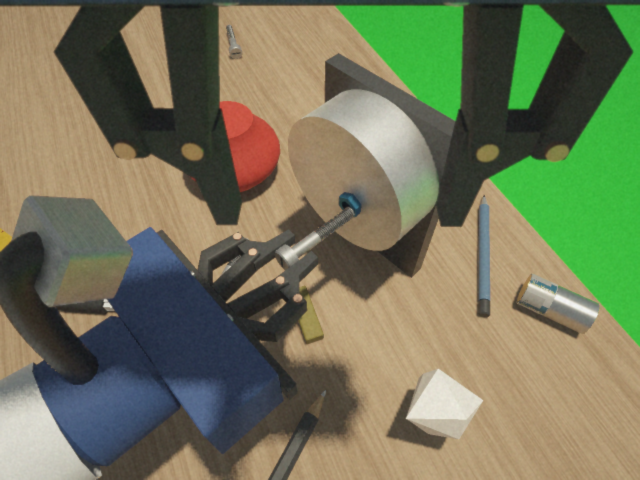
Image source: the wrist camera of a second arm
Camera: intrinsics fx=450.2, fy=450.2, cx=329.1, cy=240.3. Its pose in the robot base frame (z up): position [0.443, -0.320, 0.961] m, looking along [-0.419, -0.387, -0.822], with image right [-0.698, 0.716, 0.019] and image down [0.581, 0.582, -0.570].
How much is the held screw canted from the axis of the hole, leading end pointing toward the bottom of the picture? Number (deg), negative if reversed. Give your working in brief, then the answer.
Leading end at [350, 212]
50 mm back along its center line: [290, 256]
If it were straight, that would be at [293, 259]
The difference has a component of 4.0 px toward the top of the picture
At about 1.69 px/mm, that's 4.0 / 1.69 = 2.4 mm
Its back end leans asin(2.4 / 50) = 3° that way, so its leading end points toward the bottom of the picture
Final answer: 3
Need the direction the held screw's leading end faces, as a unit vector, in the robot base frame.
[-1.00, 0.05, 0.00]
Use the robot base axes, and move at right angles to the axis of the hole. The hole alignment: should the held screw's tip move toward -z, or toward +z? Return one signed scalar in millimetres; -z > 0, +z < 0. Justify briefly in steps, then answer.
Move toward the bottom of the picture ≈ -4.1 mm, along [0.00, 0.89, -0.45]
Move away from the viewer ≈ 0.5 mm, along [0.00, -0.45, -0.89]
z: -4.1 × -0.45 + 0.5 × -0.89 = 1.4 mm
Final answer: -1.4
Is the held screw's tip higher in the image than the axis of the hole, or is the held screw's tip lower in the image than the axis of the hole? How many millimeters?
4.1 mm lower
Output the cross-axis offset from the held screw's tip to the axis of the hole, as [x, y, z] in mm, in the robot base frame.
[0.0, -3.8, 1.4]
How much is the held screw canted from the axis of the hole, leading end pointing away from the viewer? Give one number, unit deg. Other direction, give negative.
-2
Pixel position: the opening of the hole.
[346, 207]
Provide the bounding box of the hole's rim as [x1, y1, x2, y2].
[341, 201, 351, 212]
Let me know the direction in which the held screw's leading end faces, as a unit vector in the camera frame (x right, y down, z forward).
[0.74, -0.55, 0.40]
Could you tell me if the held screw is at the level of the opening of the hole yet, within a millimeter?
yes
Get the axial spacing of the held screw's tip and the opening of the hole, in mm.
0.3
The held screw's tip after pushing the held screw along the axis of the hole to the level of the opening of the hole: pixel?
[350, 211]
